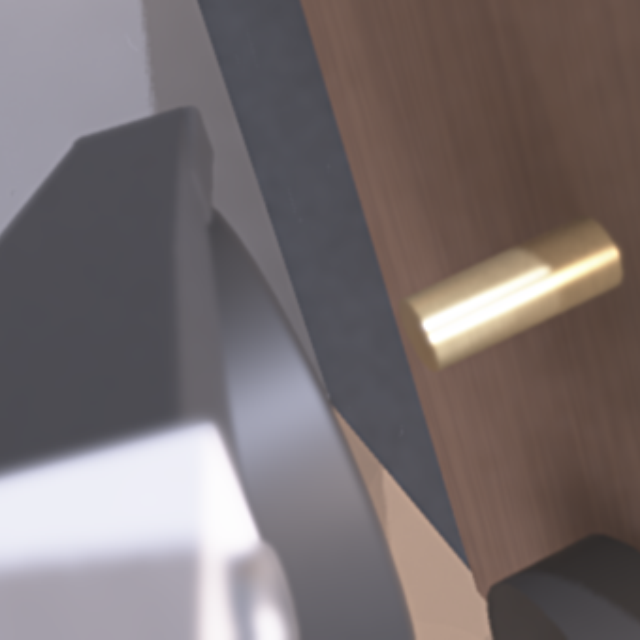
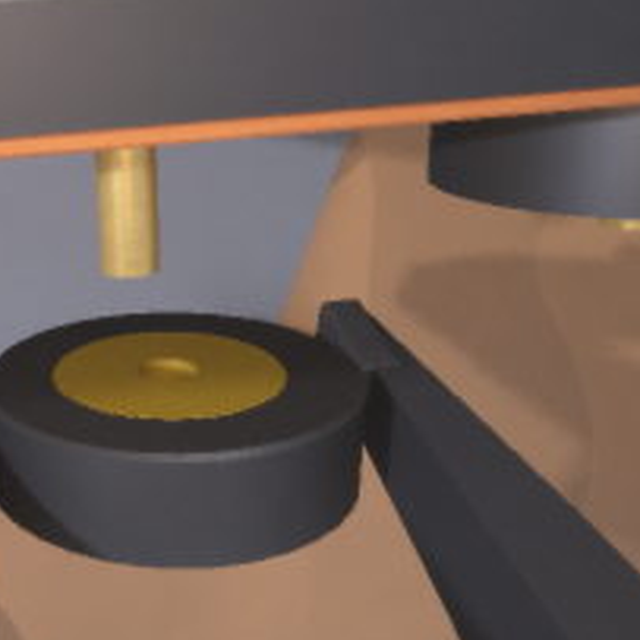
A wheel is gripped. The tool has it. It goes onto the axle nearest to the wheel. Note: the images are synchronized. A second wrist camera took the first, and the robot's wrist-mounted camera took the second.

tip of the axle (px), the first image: [418, 335]
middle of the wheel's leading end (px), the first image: [294, 436]
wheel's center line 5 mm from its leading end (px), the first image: [252, 455]
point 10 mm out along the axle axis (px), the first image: [336, 374]
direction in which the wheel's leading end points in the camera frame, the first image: [0.91, -0.37, 0.18]
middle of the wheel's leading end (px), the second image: [167, 370]
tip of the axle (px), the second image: [130, 269]
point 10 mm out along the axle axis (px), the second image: [132, 334]
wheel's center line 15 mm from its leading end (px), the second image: [167, 459]
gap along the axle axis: 16 mm
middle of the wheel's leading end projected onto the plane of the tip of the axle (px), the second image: [164, 265]
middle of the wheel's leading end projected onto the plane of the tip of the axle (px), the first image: [427, 372]
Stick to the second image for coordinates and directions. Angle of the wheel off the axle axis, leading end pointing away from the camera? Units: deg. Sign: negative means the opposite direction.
0
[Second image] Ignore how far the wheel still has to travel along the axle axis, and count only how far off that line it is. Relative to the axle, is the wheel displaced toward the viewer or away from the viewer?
Away from the viewer
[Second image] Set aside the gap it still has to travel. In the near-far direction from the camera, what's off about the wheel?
It's too far from the camera.
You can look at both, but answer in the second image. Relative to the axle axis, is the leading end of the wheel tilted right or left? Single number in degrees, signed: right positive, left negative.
1
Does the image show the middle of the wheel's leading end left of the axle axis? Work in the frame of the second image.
no
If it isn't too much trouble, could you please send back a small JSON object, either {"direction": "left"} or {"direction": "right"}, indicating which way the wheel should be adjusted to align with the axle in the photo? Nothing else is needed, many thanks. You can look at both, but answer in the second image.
{"direction": "left"}
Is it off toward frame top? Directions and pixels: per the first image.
No
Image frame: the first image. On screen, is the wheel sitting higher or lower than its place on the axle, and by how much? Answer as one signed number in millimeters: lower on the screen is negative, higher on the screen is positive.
-4 mm
